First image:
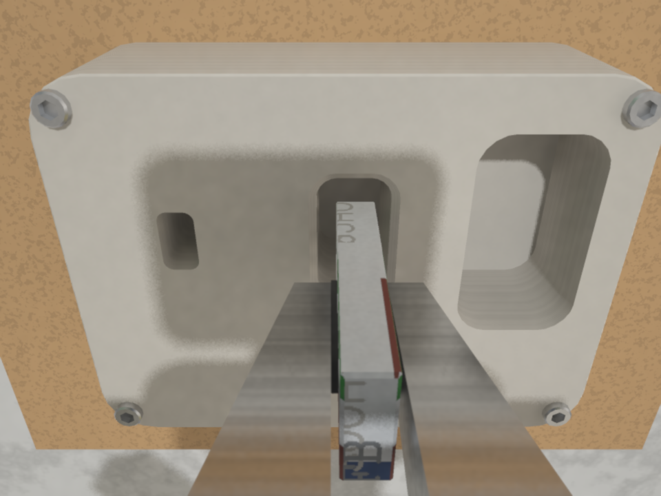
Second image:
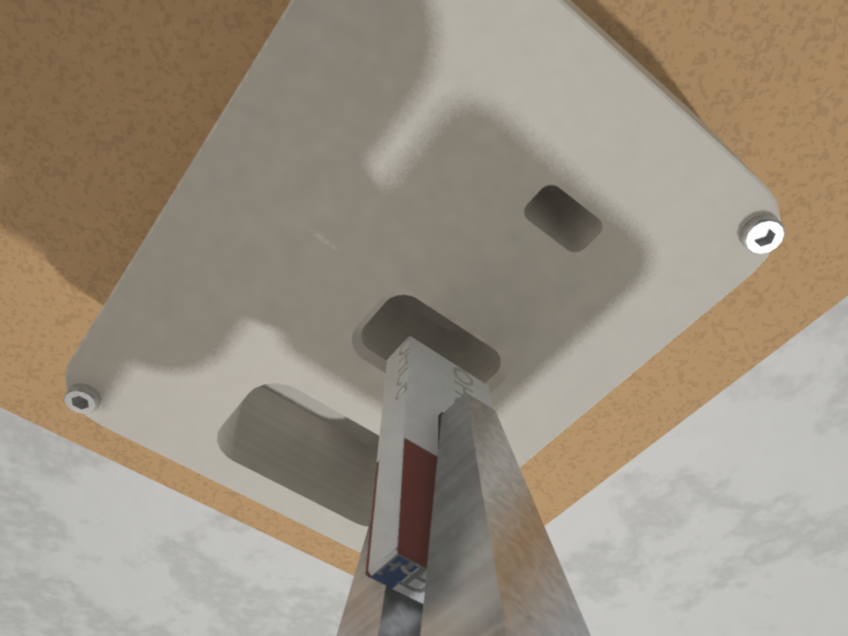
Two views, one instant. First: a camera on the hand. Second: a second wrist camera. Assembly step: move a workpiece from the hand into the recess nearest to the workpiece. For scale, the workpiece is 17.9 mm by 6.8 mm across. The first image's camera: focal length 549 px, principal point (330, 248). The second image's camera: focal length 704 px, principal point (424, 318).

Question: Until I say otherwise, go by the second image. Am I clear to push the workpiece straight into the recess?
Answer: Yes. It's lined up and straight, so push it straight in.
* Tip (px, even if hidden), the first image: (354, 244)
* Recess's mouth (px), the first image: (353, 241)
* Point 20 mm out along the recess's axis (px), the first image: (357, 301)
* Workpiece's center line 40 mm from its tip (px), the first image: (366, 404)
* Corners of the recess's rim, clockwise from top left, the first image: (315, 181), (393, 181), (386, 295), (317, 295)
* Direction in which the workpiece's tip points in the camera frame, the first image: [0.00, -0.50, 0.87]
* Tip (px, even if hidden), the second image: (438, 372)
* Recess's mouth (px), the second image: (431, 354)
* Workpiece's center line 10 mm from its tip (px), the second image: (438, 409)
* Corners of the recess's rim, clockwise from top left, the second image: (398, 291), (510, 364), (461, 411), (351, 344)
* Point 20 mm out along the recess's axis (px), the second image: (431, 431)
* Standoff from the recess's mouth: 4 mm
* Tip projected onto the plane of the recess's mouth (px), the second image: (438, 359)
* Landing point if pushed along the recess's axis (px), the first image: (353, 234)
